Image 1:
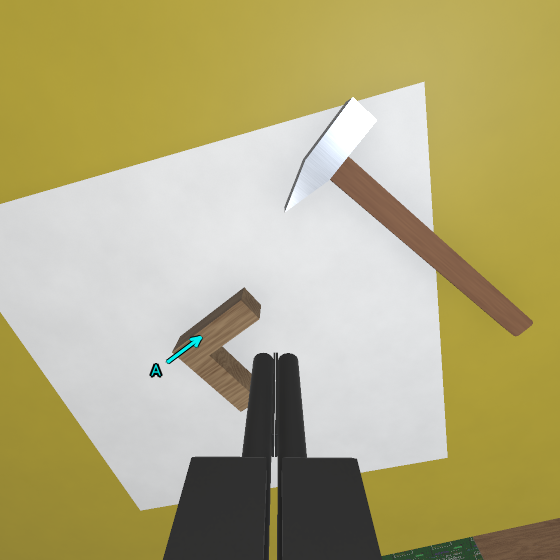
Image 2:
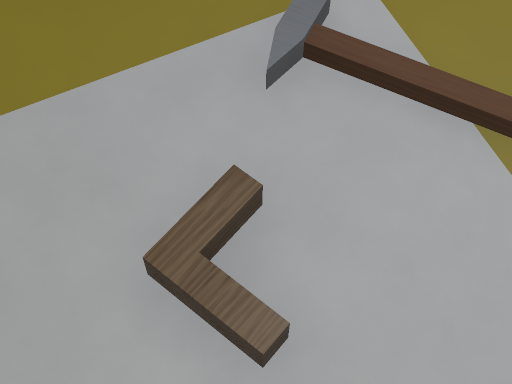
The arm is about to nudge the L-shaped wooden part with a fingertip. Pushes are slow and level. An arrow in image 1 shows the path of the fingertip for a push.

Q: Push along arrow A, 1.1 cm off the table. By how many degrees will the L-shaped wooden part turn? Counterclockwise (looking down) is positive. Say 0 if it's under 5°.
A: -22
